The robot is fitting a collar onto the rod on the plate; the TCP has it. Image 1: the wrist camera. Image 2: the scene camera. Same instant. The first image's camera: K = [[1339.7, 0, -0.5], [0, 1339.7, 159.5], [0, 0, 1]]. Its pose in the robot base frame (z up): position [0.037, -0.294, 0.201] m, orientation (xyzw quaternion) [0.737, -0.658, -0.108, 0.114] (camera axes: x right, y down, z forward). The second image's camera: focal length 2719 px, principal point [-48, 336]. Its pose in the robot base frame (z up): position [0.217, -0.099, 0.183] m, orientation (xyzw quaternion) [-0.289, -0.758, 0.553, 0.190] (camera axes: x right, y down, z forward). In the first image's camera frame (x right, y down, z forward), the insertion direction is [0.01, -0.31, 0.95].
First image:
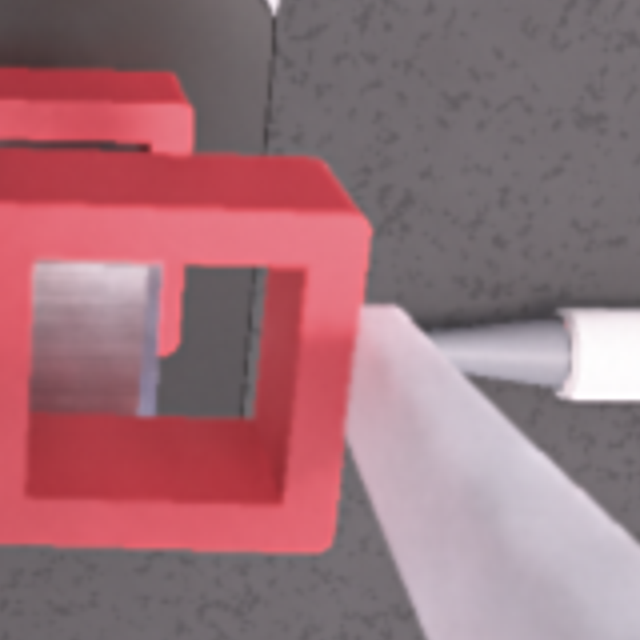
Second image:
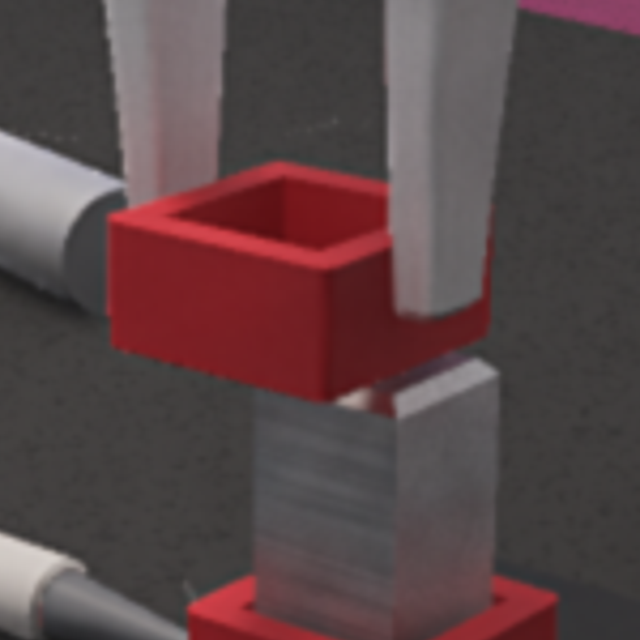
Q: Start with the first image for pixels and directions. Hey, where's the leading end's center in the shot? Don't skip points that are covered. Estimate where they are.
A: [145, 310]

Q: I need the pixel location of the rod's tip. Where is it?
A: [60, 340]

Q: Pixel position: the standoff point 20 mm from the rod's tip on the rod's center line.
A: [68, 437]

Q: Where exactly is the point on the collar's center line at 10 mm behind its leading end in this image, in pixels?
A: [155, 354]

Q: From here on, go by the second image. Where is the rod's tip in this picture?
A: [377, 361]

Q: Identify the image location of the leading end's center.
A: [299, 340]

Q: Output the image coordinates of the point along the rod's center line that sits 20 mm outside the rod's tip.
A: [380, 203]

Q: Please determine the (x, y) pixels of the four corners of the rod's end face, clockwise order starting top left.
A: [277, 365], [362, 330], [477, 358], [394, 395]

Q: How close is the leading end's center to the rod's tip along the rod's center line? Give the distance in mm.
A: 2.1 mm

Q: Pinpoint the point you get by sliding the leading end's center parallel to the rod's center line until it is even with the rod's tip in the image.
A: [299, 357]

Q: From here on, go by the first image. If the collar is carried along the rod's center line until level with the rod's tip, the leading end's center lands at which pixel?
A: [143, 301]

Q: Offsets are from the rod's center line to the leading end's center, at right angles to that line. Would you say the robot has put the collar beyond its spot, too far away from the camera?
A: No

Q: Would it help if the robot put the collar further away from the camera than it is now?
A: Yes

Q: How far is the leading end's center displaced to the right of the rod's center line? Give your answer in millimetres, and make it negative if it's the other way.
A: 9.0

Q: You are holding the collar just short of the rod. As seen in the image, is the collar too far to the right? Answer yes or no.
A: Yes
